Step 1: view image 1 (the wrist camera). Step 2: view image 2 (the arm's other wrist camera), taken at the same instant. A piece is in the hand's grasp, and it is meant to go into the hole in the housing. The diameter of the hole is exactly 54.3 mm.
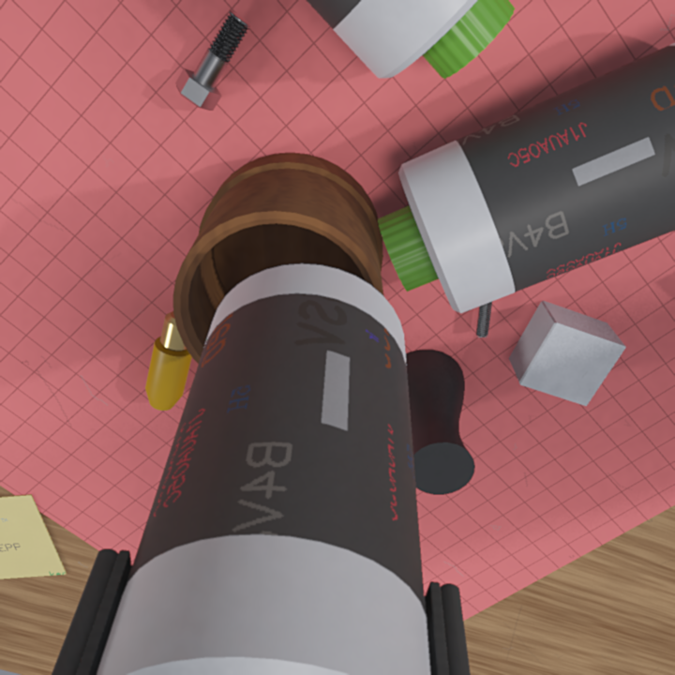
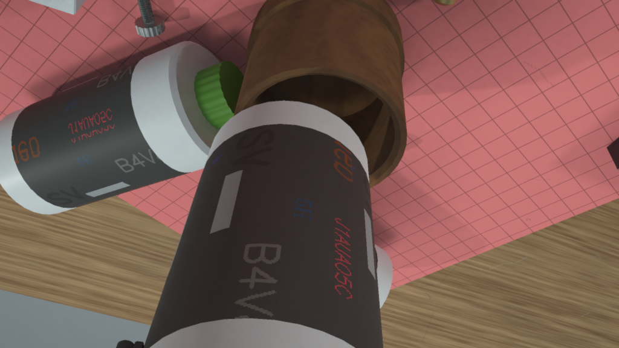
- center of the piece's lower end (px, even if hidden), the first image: (308, 343)
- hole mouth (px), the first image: (279, 313)
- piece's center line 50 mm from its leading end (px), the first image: (291, 486)
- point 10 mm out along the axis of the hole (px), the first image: (276, 329)
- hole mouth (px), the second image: (318, 140)
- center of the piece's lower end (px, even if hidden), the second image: (288, 166)
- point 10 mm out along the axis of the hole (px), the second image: (316, 160)
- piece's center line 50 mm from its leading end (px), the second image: (275, 281)
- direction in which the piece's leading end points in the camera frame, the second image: [0.04, -0.60, 0.80]
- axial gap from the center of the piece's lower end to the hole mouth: 15.0 mm
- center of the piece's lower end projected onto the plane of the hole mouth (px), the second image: (292, 136)
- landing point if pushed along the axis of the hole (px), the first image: (310, 318)

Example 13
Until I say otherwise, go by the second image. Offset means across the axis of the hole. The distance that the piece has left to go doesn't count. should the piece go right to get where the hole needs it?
yes

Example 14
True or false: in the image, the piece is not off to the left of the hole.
False

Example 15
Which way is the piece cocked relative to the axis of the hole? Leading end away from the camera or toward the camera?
away

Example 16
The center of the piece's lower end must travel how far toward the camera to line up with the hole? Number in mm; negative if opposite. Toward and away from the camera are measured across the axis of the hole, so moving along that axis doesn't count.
-0.6

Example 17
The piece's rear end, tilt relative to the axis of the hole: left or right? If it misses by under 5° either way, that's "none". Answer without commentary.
none

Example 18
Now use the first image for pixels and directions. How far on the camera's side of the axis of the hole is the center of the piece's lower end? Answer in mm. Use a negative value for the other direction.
0.0
